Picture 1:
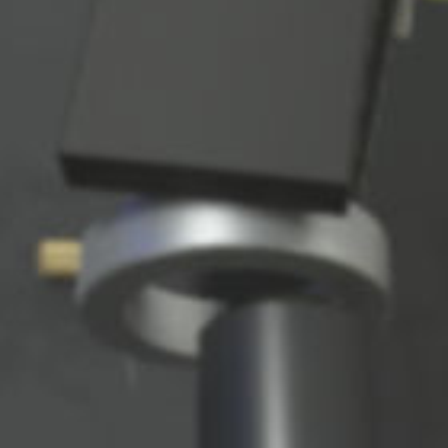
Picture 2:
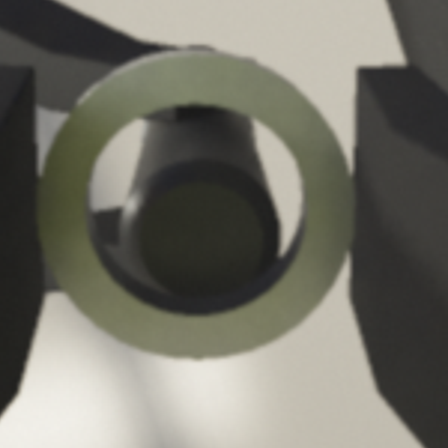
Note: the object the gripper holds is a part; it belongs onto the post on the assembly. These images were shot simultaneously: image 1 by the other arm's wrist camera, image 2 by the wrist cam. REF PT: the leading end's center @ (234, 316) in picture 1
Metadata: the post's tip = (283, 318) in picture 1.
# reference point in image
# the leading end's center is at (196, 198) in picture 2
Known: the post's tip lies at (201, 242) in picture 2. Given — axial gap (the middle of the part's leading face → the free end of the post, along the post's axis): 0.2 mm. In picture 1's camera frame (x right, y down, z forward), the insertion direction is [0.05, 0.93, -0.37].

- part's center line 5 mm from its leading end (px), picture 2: (196, 209)
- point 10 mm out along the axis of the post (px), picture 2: (201, 270)
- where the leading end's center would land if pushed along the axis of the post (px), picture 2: (196, 197)
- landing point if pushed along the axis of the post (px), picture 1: (234, 317)

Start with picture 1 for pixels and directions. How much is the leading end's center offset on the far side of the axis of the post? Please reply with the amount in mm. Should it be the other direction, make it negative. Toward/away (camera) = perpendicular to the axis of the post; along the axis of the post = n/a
0

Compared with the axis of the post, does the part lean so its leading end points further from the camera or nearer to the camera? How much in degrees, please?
0°

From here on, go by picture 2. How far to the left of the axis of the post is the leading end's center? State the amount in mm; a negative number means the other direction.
0
